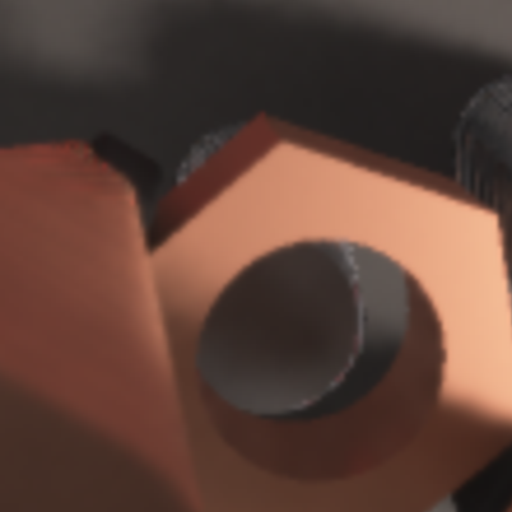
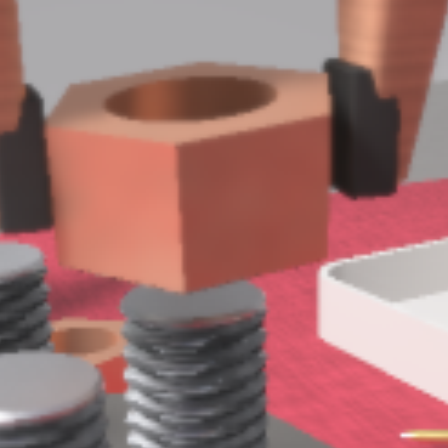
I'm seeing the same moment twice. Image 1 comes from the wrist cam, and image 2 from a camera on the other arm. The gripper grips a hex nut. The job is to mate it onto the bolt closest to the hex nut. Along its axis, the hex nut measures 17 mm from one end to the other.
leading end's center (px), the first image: x=295, y=313
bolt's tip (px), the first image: x=264, y=323
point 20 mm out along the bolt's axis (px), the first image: x=270, y=393
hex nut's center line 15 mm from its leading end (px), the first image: x=318, y=355
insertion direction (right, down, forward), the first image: [0.01, -0.30, 0.95]
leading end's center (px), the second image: x=197, y=235
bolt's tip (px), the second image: x=192, y=295
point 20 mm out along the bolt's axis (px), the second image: x=186, y=141
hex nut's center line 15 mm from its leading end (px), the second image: x=191, y=115
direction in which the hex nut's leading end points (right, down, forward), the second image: [0.07, 0.85, 0.52]
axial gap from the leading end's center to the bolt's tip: 9 mm
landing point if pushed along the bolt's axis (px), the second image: x=199, y=306
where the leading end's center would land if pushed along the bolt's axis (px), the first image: x=291, y=284

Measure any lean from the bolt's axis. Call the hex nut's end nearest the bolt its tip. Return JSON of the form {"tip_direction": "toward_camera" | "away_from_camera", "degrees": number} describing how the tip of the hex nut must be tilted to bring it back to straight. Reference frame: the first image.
{"tip_direction": "toward_camera", "degrees": 3}

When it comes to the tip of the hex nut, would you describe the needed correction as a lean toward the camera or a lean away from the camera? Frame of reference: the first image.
Toward

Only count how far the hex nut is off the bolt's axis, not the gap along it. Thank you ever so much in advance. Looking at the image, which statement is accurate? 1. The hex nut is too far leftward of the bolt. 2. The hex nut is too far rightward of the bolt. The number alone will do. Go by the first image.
2

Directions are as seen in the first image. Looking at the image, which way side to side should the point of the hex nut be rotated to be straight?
Right

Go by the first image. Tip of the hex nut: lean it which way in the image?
Right

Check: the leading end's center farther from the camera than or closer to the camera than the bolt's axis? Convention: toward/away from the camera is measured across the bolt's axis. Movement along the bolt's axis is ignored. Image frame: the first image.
closer

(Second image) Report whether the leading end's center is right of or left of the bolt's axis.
right

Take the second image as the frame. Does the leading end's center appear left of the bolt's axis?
no
